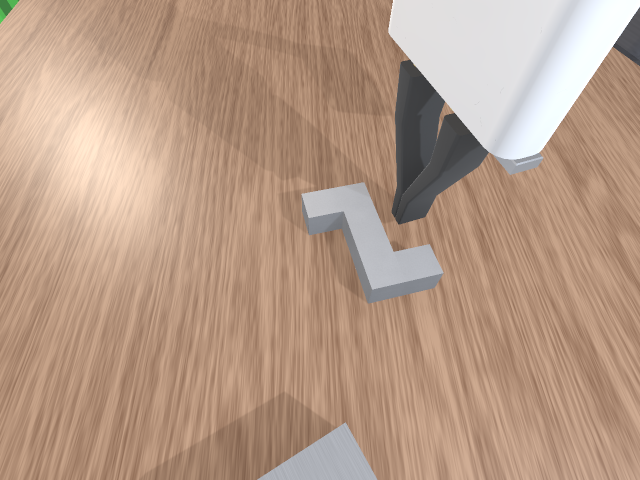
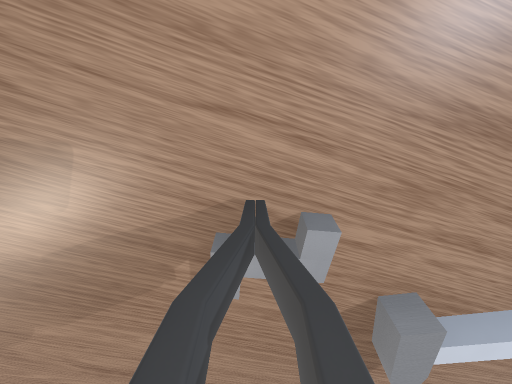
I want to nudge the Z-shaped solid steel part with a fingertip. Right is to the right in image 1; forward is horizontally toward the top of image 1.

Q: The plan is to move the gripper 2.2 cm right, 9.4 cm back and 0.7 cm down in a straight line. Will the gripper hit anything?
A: Yes.
